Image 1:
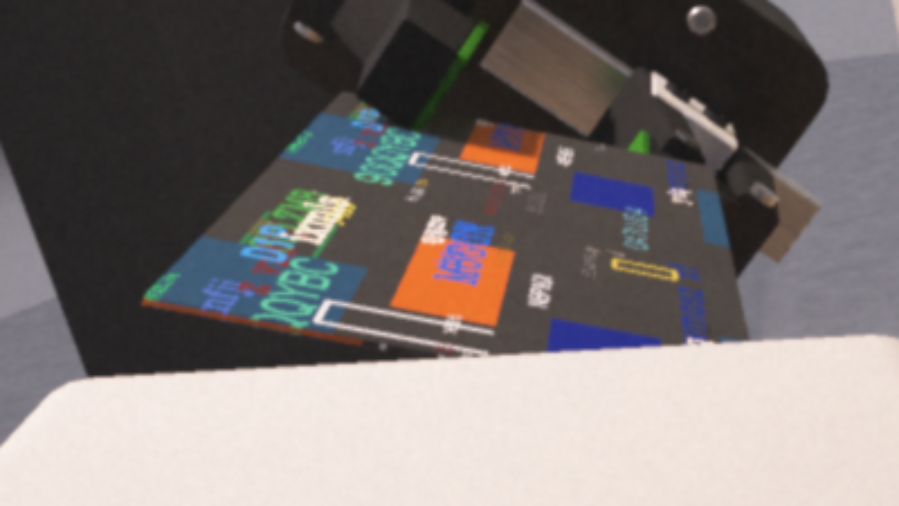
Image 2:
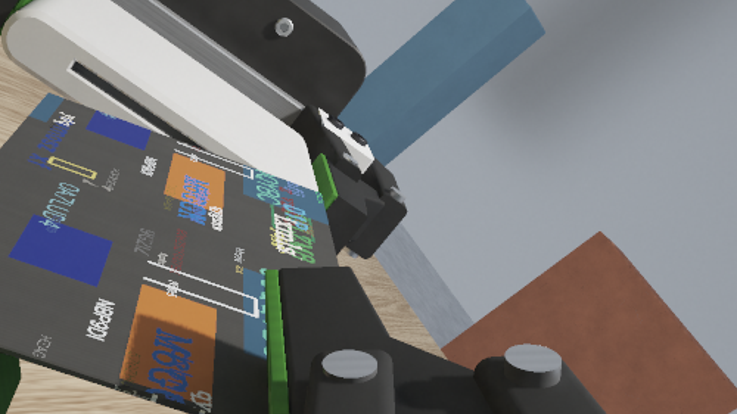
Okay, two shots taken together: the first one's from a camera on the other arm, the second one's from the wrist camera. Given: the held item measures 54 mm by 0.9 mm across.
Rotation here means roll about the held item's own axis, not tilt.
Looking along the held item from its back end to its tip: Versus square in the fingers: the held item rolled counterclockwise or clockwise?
Clockwise
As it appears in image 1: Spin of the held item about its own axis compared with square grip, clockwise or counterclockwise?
Counterclockwise
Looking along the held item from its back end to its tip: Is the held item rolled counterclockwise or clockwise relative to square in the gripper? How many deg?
Clockwise, 23°
